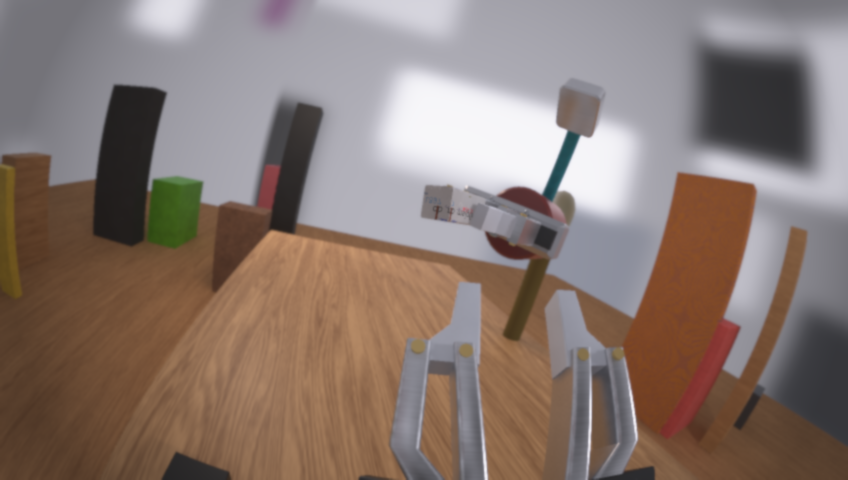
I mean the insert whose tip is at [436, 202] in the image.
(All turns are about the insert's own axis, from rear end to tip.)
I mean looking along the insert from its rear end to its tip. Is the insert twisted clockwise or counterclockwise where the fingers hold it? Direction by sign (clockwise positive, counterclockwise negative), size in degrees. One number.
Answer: 14
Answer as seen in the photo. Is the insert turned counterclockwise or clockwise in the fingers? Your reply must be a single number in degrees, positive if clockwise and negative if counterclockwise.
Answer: -14
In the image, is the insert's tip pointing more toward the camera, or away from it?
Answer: Toward
